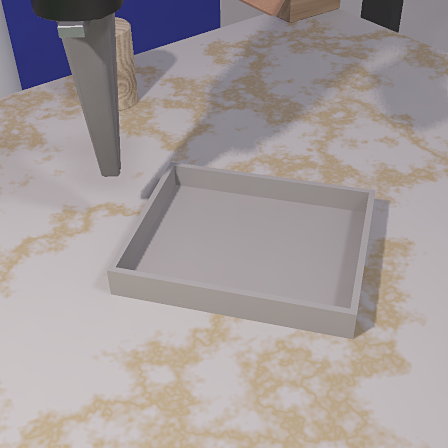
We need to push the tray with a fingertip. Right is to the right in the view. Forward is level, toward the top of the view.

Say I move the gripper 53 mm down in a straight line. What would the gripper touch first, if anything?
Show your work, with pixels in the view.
Path of the gripper's tip: (111, 173) to (121, 235)
Height above the table: 42 mm to -11 mm
After 43 mm, a finger hits the table at (127, 224).
Answer: The table
